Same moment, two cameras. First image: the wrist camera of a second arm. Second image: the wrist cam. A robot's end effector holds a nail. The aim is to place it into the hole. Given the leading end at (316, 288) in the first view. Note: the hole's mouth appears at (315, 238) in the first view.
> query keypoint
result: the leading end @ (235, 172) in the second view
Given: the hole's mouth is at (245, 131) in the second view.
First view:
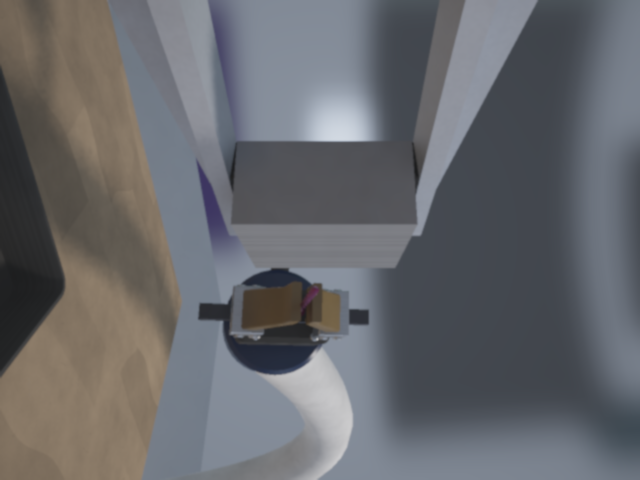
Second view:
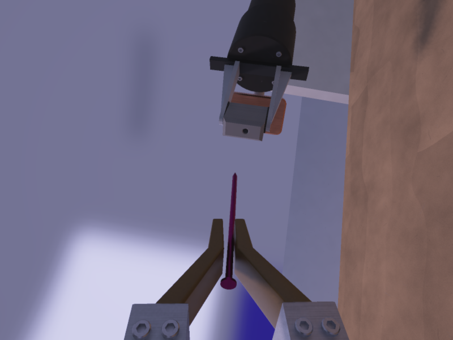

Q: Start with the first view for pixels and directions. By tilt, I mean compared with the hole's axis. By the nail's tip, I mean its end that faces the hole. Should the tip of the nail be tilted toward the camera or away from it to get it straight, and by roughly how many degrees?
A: Away from the camera, 5.5°

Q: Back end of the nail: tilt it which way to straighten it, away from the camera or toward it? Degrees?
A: Toward the camera, 5.5°

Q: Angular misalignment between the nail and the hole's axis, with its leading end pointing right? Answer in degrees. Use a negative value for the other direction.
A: +7.4

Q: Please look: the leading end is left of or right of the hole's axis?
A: left

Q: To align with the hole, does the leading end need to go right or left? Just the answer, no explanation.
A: right

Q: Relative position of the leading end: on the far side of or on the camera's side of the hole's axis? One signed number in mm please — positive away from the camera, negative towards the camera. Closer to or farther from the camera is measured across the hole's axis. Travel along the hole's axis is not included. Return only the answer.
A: -0.3
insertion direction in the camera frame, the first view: [0.00, -0.33, -0.94]
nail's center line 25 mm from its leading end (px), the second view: (233, 198)
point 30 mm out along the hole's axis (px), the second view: (238, 153)
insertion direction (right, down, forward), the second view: [0.20, -0.59, 0.78]
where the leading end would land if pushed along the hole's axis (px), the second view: (247, 132)
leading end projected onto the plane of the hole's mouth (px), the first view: (310, 239)

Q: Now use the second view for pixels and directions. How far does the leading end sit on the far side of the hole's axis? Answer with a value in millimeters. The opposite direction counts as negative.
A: +0.2
